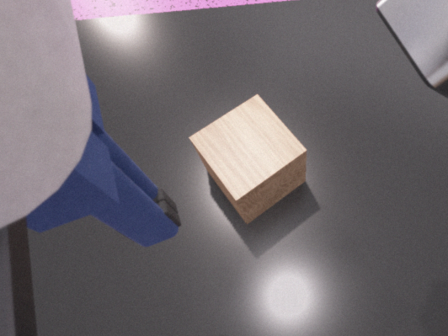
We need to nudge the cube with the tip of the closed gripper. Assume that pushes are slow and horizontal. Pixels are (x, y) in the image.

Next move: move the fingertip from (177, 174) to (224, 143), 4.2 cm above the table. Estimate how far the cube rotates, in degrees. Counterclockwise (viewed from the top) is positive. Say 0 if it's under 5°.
-25
